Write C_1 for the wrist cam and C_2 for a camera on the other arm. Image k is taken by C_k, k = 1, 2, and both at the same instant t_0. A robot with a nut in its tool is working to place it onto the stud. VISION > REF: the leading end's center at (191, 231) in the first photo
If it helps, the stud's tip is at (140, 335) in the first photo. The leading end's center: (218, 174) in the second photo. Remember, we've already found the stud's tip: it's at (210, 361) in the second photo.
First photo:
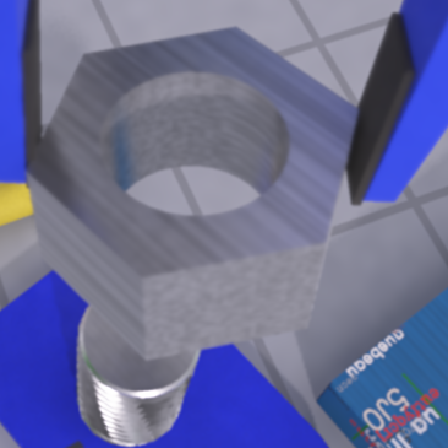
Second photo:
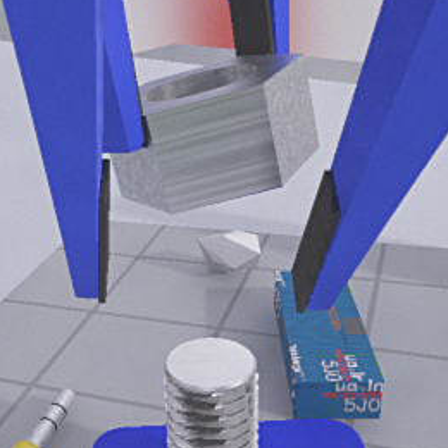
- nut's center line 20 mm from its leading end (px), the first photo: (193, 141)
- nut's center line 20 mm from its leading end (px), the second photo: (198, 84)
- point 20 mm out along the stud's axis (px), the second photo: (208, 290)
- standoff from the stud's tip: 47.4 mm
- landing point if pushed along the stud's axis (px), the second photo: (221, 353)
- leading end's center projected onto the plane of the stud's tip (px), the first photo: (163, 338)
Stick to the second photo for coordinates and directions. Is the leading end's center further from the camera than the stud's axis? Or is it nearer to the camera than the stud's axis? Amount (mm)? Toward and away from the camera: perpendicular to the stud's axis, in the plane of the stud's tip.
further, 3.3 mm
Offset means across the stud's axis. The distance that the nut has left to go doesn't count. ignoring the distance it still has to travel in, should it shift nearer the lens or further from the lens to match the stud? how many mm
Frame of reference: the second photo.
nearer the lens, 3.3 mm
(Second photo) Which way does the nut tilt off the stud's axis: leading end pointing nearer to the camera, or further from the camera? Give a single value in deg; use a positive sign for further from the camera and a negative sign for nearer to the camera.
-2
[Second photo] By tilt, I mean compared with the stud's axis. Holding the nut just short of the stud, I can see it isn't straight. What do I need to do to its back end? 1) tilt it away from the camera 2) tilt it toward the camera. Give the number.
2
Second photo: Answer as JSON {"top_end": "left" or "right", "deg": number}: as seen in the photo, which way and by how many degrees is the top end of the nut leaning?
{"top_end": "left", "deg": 11}
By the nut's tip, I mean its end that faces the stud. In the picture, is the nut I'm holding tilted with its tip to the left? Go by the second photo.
No
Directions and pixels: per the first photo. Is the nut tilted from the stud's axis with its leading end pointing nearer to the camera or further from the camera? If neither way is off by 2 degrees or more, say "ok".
nearer
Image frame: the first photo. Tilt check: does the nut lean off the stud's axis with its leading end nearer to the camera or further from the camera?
nearer
